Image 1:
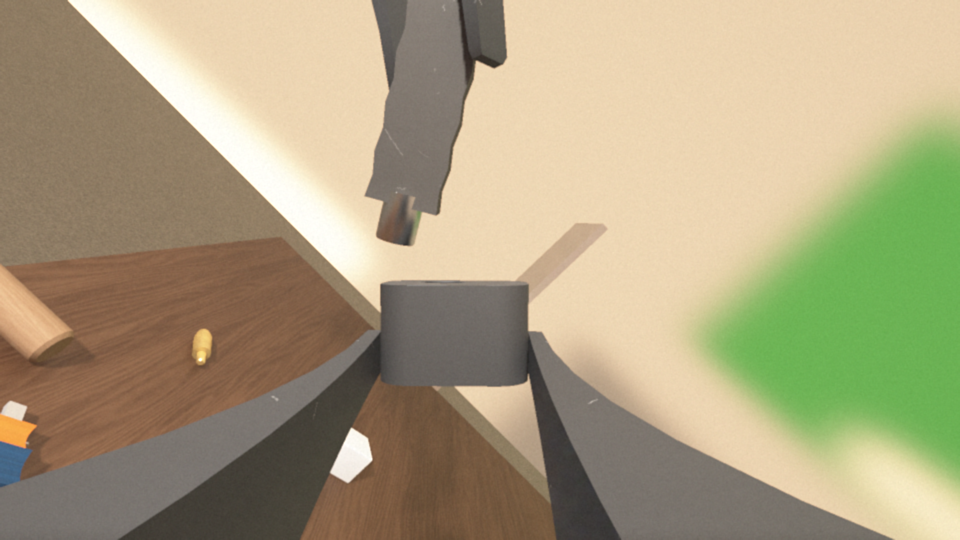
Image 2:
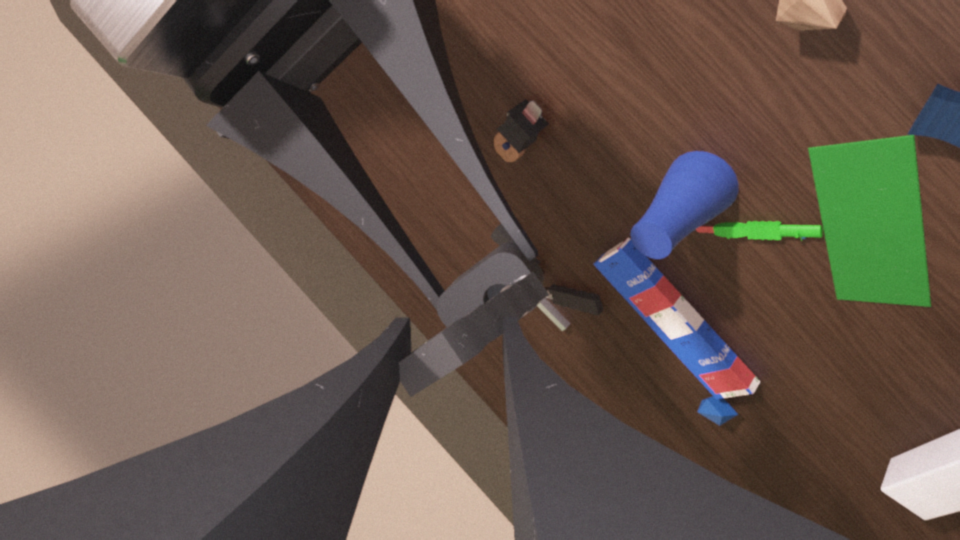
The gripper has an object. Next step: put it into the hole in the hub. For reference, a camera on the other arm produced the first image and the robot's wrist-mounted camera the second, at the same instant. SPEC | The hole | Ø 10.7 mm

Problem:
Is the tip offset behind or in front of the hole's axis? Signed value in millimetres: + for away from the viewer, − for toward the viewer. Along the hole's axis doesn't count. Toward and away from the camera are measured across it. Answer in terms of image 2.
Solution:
-9.6

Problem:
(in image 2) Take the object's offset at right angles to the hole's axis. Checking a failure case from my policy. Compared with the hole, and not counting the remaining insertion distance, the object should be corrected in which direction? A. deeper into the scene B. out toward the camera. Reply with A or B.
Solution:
A

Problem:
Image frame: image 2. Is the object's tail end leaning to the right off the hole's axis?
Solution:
no

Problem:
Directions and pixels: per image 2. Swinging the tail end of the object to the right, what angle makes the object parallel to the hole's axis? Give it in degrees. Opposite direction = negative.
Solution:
+15

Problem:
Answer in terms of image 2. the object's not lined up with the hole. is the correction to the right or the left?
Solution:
to the left

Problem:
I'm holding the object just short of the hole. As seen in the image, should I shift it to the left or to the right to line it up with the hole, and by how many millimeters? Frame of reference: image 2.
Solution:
To the left, 7.9 mm

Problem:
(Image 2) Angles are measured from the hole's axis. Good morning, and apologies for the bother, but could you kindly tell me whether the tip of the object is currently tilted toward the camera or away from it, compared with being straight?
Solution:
Toward
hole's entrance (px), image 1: x=443, y=281
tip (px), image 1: x=394, y=240
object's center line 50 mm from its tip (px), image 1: x=443, y=35
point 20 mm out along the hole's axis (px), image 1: x=443, y=201
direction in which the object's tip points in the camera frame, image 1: [-0.26, 0.95, 0.18]
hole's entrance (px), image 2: x=499, y=300
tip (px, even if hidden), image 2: x=529, y=290
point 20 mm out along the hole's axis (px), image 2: x=490, y=318
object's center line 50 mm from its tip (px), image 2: x=449, y=348
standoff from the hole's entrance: 10.2 mm
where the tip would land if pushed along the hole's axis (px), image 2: x=531, y=282
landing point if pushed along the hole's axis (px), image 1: x=394, y=281

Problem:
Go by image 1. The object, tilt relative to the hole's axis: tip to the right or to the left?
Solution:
left

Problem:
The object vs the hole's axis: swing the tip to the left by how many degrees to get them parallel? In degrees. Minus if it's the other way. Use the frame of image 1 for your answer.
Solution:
-13
